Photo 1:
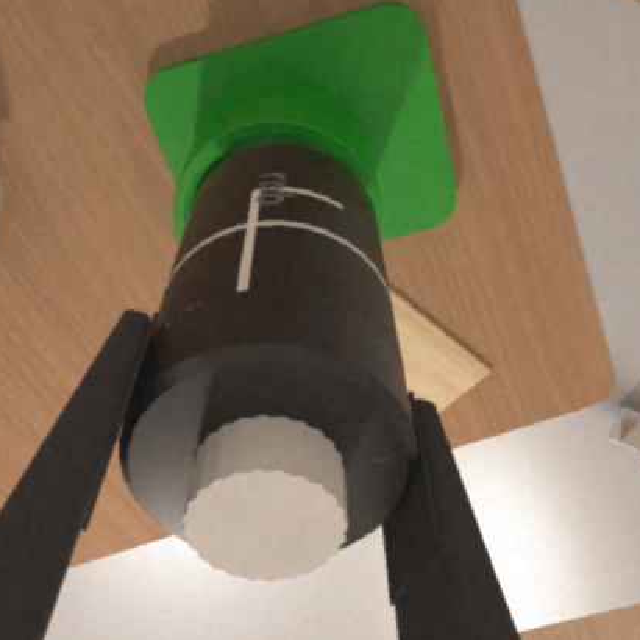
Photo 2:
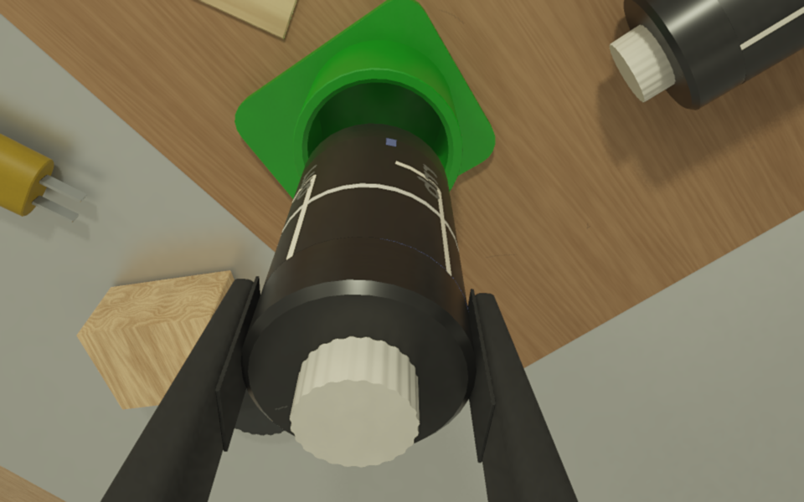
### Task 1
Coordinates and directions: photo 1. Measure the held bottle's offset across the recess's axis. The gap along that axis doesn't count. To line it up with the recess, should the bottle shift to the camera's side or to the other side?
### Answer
the other side
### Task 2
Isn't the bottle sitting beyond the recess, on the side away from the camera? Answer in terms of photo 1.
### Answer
No
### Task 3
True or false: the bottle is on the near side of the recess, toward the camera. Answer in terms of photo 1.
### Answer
True
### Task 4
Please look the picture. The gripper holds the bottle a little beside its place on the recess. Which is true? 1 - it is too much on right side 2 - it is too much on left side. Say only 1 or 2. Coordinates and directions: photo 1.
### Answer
1
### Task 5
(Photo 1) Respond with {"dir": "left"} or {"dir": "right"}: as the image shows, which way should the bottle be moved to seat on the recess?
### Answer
{"dir": "left"}
